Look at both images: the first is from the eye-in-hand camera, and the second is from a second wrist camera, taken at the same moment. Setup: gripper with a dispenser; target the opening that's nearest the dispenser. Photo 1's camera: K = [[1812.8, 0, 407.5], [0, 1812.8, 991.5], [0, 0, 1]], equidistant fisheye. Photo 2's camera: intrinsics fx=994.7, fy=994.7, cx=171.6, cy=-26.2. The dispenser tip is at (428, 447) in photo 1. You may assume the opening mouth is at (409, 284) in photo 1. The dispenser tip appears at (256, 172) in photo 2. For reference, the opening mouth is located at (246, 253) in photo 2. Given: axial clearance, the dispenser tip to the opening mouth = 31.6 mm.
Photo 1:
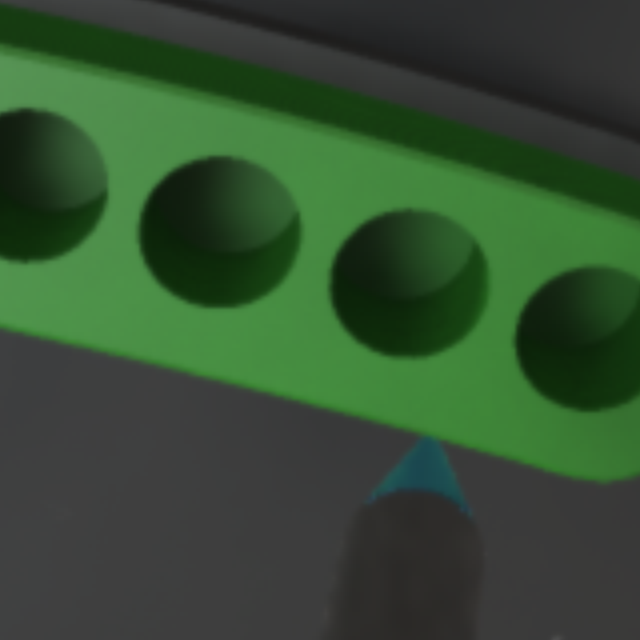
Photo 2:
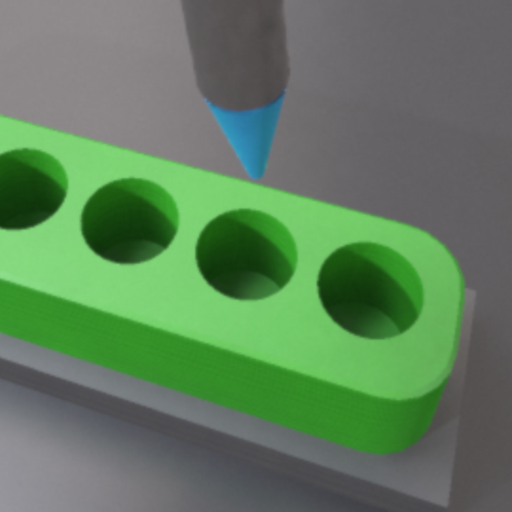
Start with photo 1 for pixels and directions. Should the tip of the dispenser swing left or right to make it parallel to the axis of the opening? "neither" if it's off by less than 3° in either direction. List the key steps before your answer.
Tip at (428, 447)
30 mm back along its center line: (405, 600)
If it were straight, that would be at (449, 598)
The difference has a component of 44.2 px left
At about 12.84 px/mm, that's 44.2 / 12.84 = 3.4 mm
Its tail end leans asin(3.4 / 30) = 7° that way, so its tip points right
Final answer: left
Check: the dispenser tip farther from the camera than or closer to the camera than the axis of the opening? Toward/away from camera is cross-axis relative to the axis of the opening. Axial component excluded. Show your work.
Photo 1: tip at (428, 447), opening at (409, 284)
Photo 2: tip at (256, 172), opening at (246, 253)
Let g be the gap along the axis, d the offset away from photo 1's camera, and s the offset to the right in photo 1
s ≈ -0.4 mm
In photo 1 it looks 15.3 mm out along the axis: 0.31 g + 0.95 d = 15.3
In photo 2 it looks 11.0 mm out along the axis: 0.5 g - 0.84 d + 0.19 s = 11.0
Solving: g = 31.8 mm, d = 5.7 mm
Final answer: farther
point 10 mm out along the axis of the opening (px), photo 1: (414, 315)
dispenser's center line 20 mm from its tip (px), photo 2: (243, 83)
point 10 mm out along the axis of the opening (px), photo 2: (248, 220)
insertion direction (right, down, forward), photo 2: [0.02, 0.72, 0.70]
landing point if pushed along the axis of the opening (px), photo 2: (249, 284)
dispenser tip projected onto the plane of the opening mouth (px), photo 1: (412, 333)
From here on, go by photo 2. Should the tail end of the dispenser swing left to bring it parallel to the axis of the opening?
no
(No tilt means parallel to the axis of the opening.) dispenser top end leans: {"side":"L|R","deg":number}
{"side":"L","deg":7}
